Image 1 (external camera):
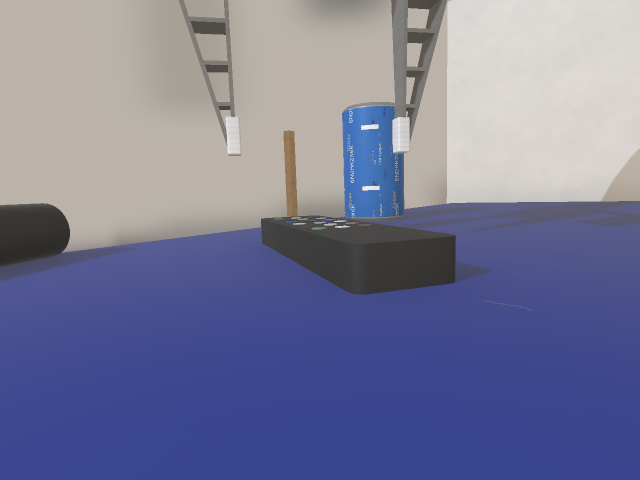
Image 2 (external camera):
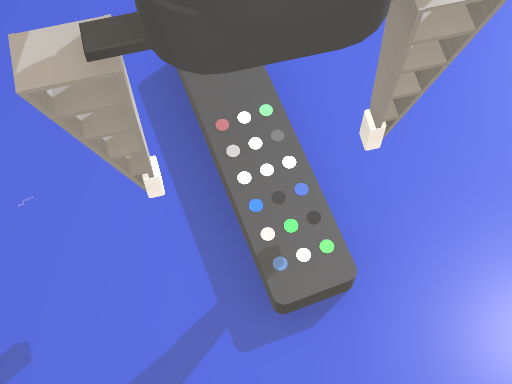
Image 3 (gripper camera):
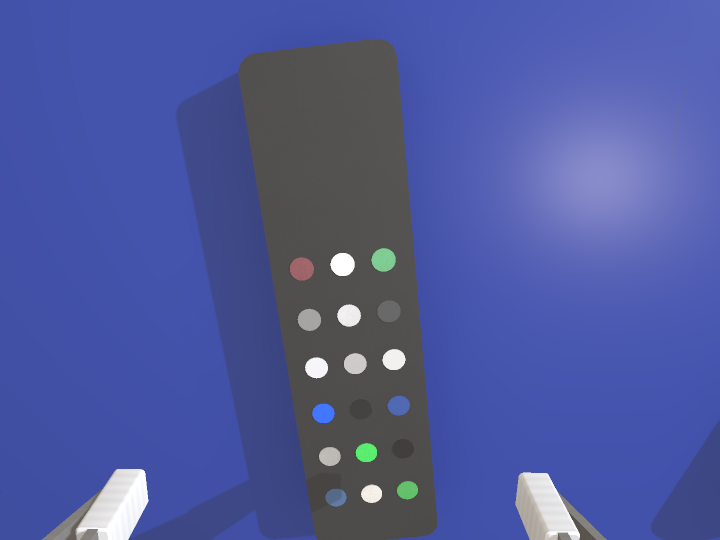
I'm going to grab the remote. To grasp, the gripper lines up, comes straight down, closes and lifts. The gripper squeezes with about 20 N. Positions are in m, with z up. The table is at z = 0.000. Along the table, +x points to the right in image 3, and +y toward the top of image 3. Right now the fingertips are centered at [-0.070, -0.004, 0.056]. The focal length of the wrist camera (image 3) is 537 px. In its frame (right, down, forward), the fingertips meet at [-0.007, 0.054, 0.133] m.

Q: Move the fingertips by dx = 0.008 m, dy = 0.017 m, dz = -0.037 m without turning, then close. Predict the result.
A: The fingers miss it, and close on air.

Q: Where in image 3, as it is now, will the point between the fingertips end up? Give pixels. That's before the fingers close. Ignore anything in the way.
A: [361, 357]

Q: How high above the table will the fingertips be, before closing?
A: 0.019 m

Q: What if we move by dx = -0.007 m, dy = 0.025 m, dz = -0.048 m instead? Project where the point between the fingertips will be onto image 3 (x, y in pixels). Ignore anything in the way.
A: [315, 321]

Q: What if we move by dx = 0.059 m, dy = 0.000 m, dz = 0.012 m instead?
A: [590, 521]

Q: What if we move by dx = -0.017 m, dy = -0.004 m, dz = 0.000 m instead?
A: [265, 499]

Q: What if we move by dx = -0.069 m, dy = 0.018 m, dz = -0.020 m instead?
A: [81, 381]

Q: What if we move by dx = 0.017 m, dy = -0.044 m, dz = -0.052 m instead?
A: [388, 493]

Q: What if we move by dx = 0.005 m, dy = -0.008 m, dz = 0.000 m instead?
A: [351, 514]
